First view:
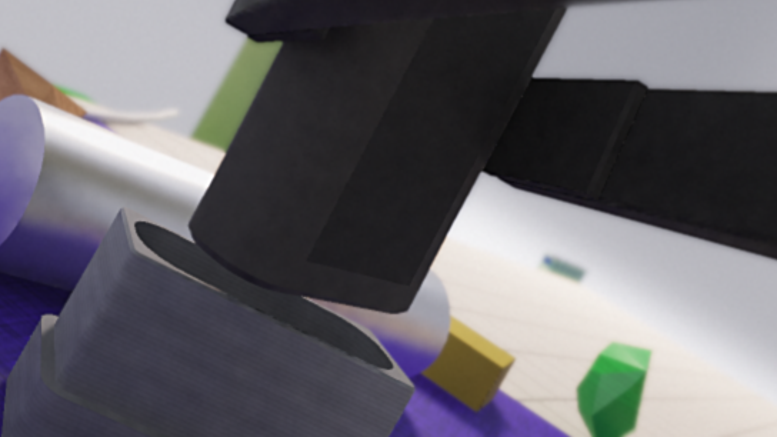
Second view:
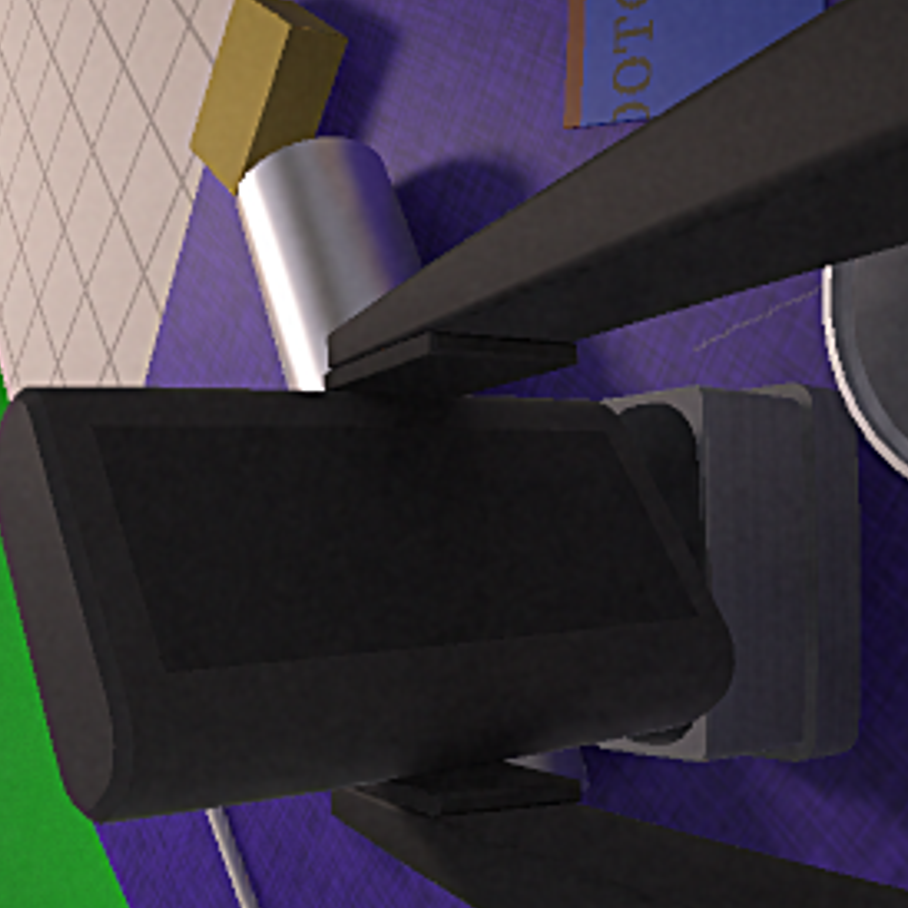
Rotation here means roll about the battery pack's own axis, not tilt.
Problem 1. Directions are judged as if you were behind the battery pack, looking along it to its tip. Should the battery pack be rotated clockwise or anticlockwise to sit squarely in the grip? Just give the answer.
clockwise
